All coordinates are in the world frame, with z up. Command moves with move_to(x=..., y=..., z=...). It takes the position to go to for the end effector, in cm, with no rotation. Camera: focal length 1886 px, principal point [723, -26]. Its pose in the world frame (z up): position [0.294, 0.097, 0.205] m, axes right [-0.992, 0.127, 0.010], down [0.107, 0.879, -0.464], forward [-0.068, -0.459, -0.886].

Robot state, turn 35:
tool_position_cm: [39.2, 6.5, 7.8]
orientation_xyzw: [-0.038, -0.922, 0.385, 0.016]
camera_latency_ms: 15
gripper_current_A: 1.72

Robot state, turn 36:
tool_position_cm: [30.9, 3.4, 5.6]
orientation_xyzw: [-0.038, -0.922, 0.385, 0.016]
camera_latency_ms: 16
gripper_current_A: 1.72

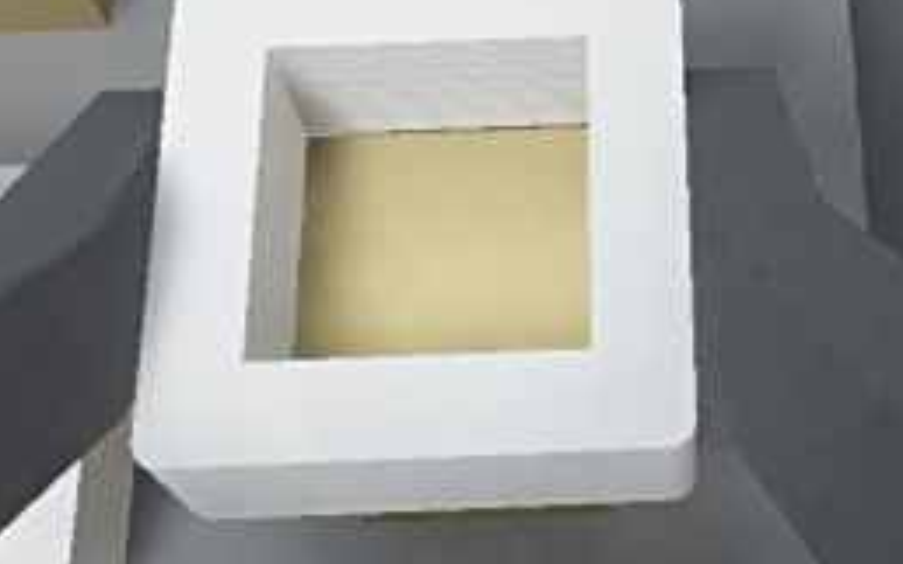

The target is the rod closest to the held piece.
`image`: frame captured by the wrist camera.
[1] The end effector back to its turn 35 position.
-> move_to(x=39.2, y=6.5, z=7.8)
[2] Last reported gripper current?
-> 1.72 A
